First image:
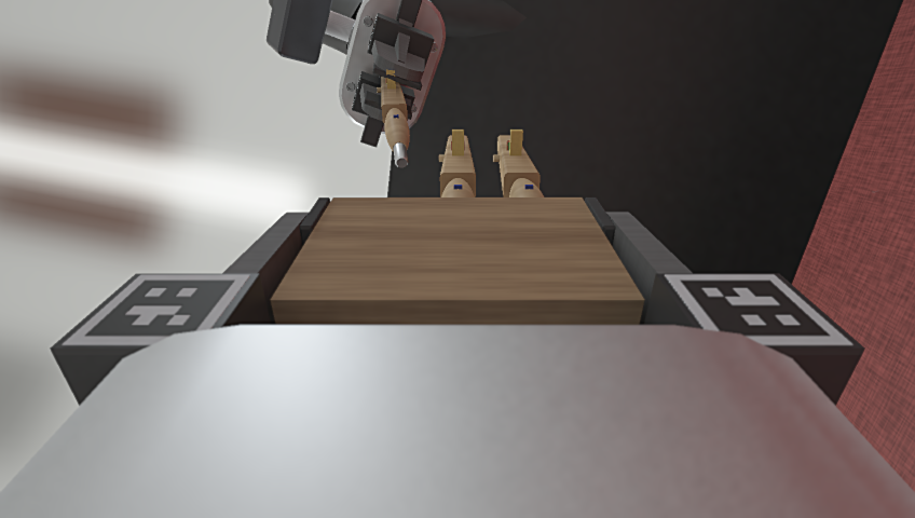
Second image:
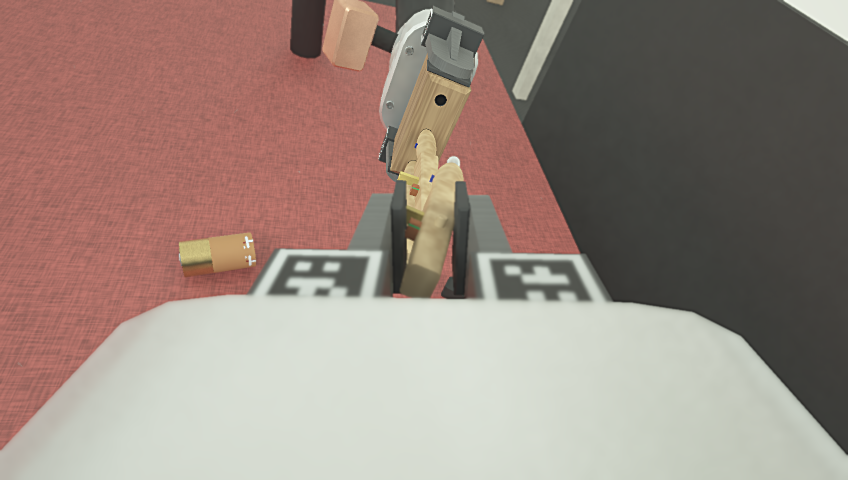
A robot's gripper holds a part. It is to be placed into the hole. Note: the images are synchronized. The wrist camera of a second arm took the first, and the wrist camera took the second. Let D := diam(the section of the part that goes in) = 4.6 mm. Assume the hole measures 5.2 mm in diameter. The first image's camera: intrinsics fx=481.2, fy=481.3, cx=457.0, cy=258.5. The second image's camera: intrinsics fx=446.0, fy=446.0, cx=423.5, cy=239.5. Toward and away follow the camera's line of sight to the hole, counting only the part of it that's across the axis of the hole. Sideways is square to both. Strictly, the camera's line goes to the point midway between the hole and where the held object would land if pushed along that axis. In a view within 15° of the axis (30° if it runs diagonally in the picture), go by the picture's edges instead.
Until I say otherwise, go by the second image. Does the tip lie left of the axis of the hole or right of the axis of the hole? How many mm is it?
Right, 3.2 mm
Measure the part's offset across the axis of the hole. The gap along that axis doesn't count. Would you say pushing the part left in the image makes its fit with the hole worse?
No
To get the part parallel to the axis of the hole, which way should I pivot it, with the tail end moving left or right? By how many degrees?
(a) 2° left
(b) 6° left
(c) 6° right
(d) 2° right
c
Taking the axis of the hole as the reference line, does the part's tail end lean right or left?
Left
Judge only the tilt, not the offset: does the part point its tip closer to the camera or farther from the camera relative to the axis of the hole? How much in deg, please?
Farther, 13°
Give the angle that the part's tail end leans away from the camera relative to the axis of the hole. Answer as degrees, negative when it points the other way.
-13
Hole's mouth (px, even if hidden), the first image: (379, 233)
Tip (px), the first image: (401, 163)
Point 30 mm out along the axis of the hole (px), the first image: (394, 187)
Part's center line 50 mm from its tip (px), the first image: (393, 105)
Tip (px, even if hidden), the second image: (453, 162)
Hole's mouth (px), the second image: (440, 100)
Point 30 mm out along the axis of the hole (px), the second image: (442, 126)
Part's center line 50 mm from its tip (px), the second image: (439, 212)
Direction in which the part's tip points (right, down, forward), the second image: [0.13, -0.41, 0.90]
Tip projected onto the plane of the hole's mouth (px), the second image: (447, 100)
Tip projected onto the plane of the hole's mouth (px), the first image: (374, 244)
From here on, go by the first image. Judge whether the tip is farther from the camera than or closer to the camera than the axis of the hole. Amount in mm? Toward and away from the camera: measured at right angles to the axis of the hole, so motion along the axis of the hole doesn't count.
Farther, 3.2 mm
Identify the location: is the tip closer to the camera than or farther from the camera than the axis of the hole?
Farther
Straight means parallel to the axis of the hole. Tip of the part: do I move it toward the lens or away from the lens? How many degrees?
Toward the lens, 8°
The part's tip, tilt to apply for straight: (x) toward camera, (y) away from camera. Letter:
x
